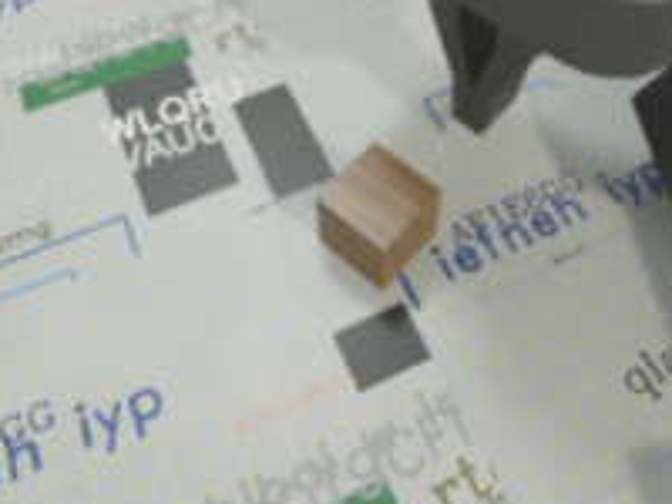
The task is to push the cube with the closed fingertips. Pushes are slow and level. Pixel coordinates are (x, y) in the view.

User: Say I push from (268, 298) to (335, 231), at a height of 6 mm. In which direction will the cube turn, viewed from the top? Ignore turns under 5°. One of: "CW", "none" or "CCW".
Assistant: CW
